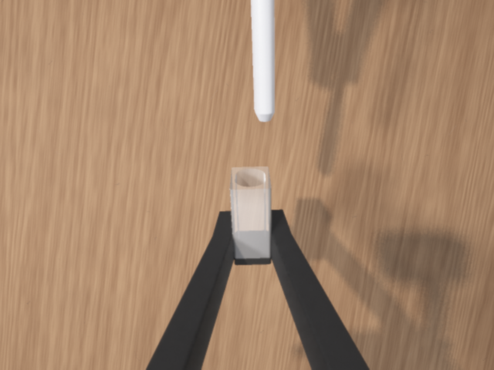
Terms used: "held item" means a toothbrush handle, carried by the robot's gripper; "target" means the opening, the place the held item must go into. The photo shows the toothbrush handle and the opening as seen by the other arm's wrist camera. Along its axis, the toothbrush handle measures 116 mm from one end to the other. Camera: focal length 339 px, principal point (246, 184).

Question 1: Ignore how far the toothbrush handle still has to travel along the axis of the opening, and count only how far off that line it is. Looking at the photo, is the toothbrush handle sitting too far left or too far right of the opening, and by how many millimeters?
Too far right, 6.8 mm
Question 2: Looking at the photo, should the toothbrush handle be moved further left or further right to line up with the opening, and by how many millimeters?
Further left, 6.8 mm
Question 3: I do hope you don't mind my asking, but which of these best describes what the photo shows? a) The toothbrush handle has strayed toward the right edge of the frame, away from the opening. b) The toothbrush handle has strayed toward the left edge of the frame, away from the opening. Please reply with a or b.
a
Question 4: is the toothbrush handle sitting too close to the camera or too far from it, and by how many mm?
too far from the camera, 9.7 mm
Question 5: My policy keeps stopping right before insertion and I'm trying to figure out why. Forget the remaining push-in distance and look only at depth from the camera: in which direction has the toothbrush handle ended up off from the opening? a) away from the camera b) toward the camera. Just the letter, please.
a
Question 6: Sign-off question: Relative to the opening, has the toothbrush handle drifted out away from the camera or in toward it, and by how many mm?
Out away from the camera, 9.7 mm
